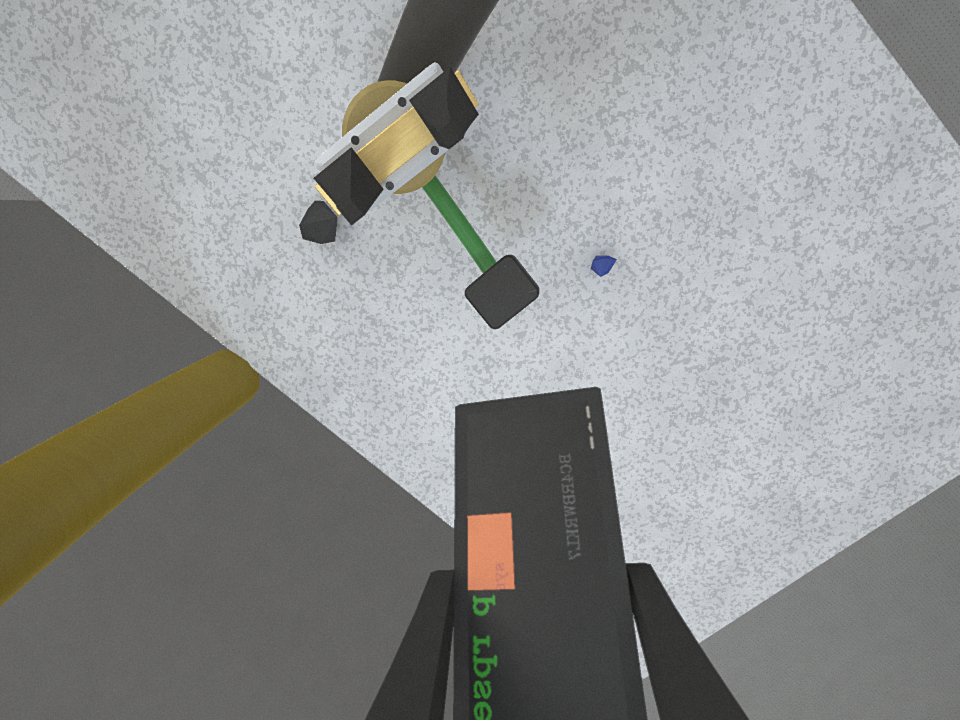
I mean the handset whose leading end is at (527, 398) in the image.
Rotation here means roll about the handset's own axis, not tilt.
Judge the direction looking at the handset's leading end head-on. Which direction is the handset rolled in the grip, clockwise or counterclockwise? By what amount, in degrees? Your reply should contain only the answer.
10.1° clockwise
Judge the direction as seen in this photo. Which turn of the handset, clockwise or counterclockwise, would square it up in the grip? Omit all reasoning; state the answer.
clockwise
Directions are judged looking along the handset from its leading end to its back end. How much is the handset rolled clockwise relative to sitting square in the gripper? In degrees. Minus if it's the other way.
10.1
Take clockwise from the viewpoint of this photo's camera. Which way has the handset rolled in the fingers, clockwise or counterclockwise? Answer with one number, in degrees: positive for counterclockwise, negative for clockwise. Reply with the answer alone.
10.1
